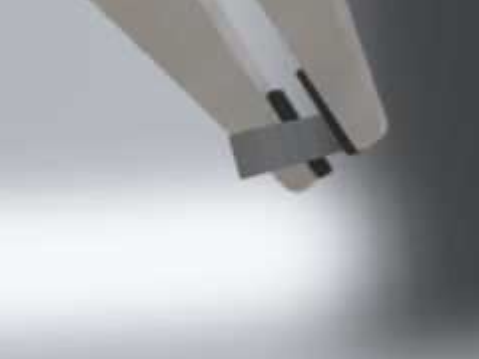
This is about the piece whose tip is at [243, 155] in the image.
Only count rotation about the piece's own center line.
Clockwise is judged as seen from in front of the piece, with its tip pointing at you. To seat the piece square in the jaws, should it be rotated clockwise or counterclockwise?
counterclockwise

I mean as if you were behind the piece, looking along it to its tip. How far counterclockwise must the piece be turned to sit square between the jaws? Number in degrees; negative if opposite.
-18

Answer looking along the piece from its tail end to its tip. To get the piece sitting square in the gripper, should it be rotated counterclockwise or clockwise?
clockwise
